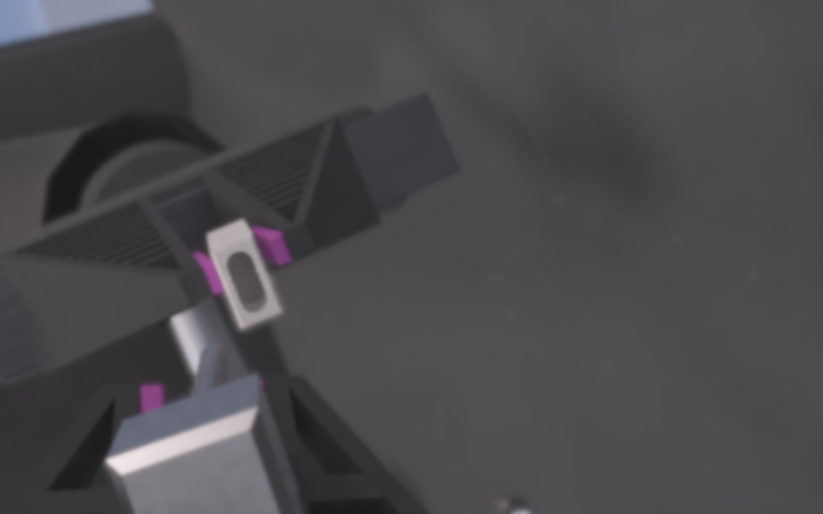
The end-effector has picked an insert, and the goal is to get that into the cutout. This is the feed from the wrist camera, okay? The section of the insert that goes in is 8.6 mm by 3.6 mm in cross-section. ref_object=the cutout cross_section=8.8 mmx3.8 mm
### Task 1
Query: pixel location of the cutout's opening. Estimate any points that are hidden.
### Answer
(247, 282)

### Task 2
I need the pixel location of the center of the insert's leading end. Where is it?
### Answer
(223, 380)

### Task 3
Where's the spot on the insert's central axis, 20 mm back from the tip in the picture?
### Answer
(215, 450)

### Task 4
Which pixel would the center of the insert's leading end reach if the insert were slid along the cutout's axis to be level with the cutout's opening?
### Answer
(217, 333)

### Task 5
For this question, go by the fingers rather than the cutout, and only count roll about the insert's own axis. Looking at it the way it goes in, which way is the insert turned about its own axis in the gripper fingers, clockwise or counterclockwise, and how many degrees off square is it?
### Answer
17° counterclockwise

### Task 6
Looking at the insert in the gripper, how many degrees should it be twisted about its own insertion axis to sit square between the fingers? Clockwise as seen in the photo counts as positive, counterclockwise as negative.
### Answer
17°

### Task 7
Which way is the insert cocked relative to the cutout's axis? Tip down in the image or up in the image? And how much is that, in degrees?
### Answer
2° up

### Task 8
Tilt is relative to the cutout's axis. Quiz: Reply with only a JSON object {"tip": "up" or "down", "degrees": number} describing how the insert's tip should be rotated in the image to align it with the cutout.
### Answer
{"tip": "down", "degrees": 2}

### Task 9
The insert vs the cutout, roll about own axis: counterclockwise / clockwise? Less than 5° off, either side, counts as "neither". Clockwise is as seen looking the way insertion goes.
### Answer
neither

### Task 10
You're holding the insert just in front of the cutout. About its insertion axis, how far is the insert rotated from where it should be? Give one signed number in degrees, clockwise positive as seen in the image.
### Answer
+3°

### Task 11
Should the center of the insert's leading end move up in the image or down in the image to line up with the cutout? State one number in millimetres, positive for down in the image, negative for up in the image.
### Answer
-6.9

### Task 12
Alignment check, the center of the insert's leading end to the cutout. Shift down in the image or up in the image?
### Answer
Up

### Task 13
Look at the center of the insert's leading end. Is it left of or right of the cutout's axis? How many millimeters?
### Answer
4.1 mm left

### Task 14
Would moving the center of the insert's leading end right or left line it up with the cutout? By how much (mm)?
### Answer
4.1 mm right
